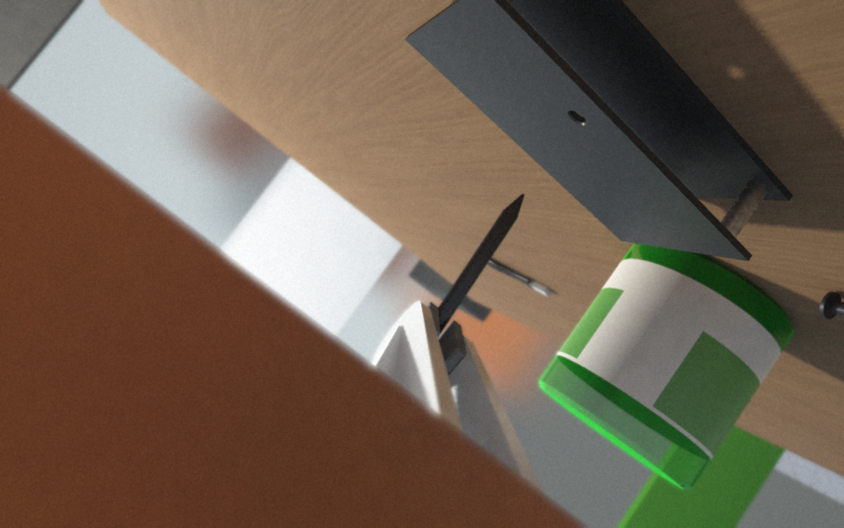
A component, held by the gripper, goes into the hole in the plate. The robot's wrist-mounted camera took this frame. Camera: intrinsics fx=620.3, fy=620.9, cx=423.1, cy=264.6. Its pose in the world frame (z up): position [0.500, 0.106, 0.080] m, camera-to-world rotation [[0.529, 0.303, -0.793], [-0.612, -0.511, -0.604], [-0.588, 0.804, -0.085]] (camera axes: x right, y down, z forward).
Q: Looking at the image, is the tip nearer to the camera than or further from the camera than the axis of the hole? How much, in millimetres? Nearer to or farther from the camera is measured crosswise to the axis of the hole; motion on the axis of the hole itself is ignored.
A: 2 mm nearer

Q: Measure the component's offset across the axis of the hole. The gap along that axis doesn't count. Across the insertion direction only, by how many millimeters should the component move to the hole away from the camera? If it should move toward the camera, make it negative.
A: +2 mm

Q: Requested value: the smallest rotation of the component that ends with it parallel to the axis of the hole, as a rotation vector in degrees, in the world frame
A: [-2, -1, 0]

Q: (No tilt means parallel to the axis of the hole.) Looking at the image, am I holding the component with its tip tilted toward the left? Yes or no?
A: Yes

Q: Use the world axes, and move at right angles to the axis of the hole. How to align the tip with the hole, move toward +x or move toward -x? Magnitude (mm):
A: 1 mm -x

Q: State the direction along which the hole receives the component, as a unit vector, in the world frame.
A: [0.00, 0.00, -1.00]

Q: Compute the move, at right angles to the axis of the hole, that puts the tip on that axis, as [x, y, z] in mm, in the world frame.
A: [-1.4, -0.8, 0.0]

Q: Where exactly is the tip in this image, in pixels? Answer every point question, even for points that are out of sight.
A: (523, 194)

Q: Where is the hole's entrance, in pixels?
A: (577, 117)

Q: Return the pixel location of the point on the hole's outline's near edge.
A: (579, 114)

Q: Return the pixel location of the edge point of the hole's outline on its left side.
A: (569, 112)

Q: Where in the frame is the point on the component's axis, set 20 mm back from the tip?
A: (473, 268)

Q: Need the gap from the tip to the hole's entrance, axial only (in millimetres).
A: 22

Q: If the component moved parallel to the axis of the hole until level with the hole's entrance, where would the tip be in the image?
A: (579, 116)
